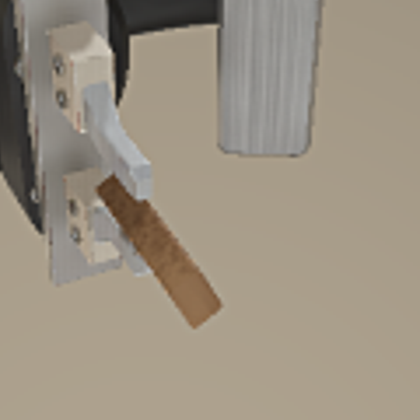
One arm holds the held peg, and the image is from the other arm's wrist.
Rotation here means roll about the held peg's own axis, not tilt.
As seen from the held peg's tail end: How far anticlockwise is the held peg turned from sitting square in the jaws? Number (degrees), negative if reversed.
-27
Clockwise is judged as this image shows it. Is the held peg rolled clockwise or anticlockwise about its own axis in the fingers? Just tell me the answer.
anticlockwise
